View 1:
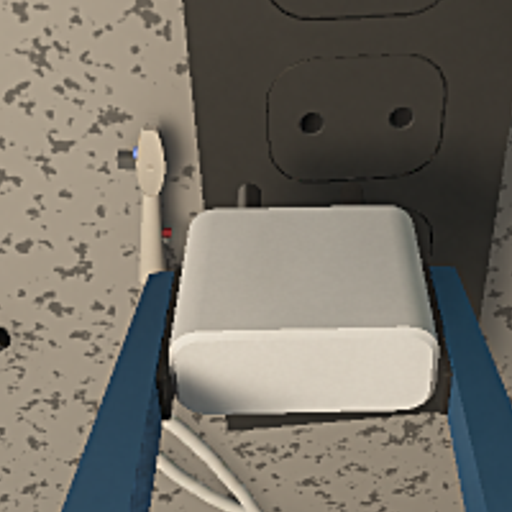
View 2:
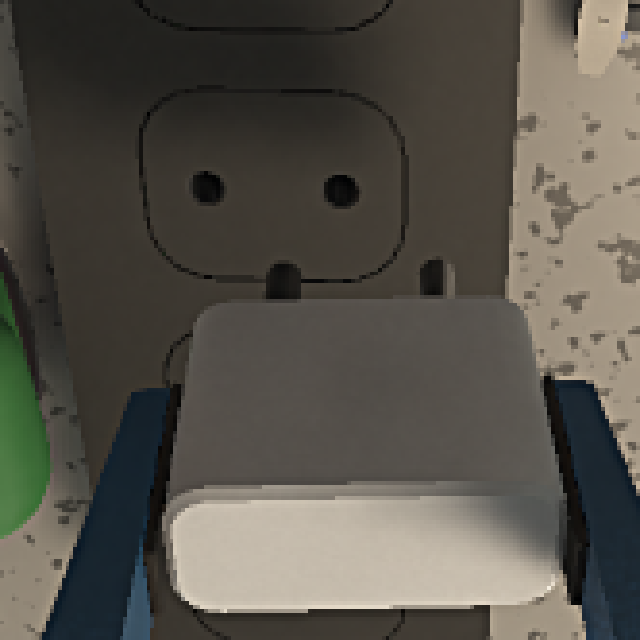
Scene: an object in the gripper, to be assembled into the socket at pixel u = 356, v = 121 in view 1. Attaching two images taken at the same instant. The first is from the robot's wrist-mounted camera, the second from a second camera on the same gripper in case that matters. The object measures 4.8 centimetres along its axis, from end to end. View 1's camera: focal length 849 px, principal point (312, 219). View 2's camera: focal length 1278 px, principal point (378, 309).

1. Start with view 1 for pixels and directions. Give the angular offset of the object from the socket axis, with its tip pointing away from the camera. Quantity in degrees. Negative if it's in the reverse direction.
3

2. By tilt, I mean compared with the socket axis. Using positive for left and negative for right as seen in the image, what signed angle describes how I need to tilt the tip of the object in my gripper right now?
4°

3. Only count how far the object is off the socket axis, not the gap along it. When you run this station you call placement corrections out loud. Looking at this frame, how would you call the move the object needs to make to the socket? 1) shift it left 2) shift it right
2
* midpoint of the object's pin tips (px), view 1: (300, 190)
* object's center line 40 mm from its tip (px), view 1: (303, 337)
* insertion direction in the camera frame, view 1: [-0.11, -0.60, 0.79]
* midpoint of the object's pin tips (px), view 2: (360, 272)
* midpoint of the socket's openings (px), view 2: (272, 189)
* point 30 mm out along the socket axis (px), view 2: (239, 304)
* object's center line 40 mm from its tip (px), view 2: (364, 494)
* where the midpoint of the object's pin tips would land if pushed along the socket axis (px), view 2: (372, 188)
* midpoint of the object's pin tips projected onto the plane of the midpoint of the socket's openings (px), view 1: (289, 127)
